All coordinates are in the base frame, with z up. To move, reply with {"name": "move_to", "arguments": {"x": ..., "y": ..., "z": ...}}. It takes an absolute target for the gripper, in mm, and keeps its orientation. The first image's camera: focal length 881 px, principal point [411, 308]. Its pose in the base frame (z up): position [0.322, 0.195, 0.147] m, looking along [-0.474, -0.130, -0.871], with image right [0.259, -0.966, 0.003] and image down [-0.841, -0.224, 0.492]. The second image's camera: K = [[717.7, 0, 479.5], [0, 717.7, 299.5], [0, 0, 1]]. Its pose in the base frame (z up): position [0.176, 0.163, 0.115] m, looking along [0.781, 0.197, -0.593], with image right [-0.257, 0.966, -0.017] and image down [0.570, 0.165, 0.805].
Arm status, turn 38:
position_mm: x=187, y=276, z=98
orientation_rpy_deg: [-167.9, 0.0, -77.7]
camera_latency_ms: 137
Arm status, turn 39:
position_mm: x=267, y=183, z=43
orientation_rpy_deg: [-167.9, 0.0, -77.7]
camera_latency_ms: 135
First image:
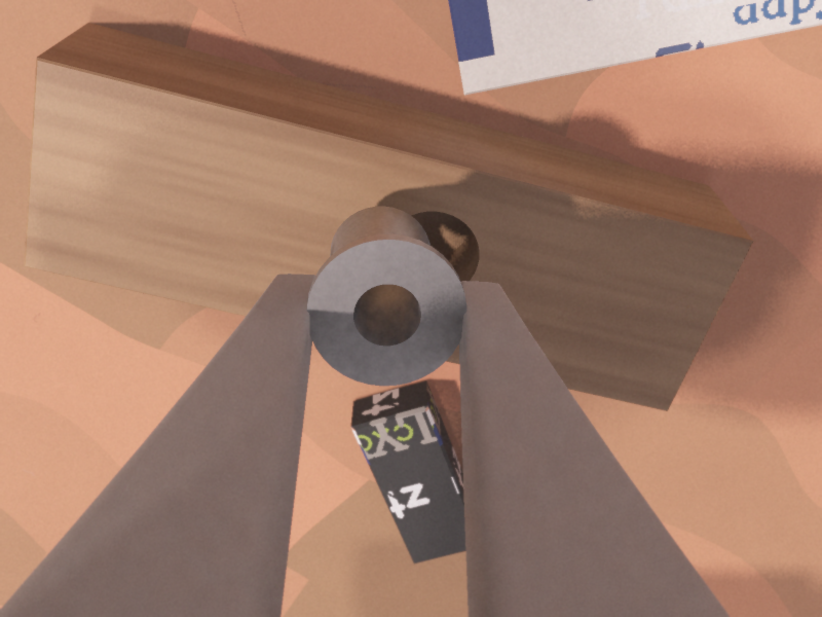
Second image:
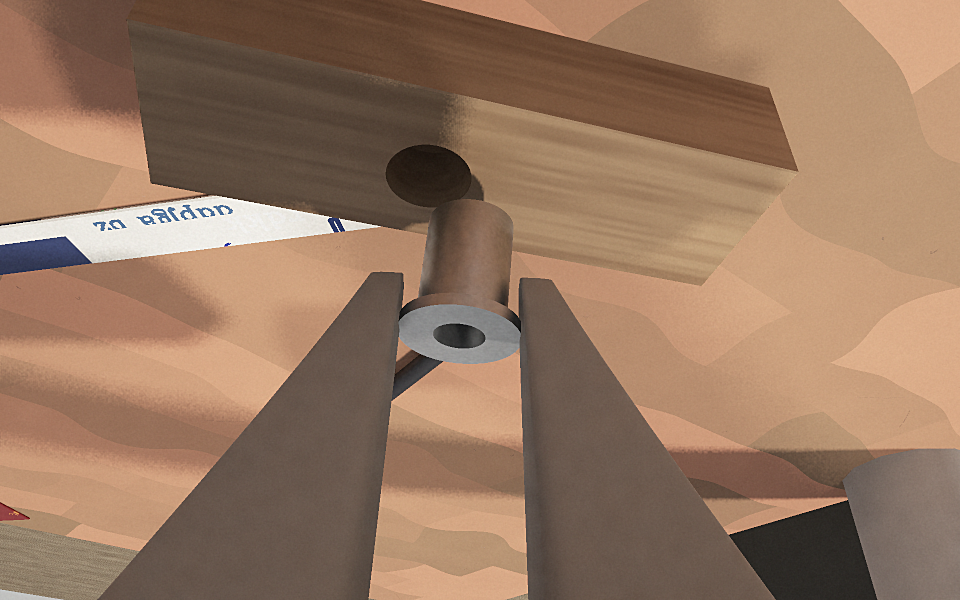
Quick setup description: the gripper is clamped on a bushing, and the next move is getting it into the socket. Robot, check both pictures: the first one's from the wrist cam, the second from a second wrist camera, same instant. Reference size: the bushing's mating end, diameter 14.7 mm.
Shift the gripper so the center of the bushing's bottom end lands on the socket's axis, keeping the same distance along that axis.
{"name": "move_to", "arguments": {"x": 265, "y": 175, "z": 43}}
